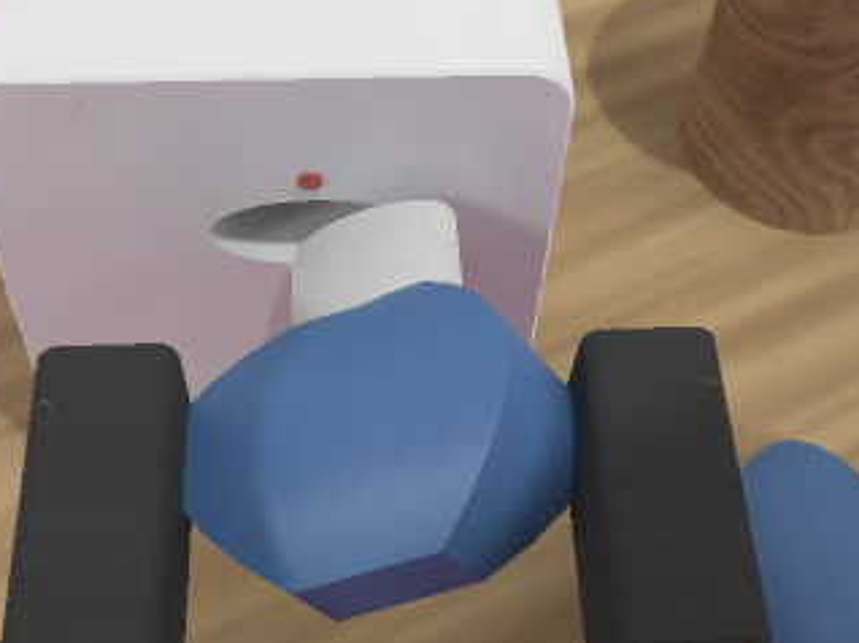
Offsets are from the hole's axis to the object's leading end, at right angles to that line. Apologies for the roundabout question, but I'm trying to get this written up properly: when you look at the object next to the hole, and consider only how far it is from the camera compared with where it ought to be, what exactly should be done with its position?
Move it farther from the camera
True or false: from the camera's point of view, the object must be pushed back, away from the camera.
True
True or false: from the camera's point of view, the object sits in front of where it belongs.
True
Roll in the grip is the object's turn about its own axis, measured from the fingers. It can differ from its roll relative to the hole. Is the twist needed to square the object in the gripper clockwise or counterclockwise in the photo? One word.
clockwise
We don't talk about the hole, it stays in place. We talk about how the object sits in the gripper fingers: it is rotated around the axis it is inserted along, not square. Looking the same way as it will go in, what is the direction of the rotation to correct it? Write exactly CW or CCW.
CW
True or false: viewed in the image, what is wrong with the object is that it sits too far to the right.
True
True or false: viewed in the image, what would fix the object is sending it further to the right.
False
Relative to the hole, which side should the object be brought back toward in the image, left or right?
Left
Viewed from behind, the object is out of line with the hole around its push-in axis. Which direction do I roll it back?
Clockwise
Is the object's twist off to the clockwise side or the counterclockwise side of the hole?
counterclockwise
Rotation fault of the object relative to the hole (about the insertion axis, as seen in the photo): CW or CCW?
CCW
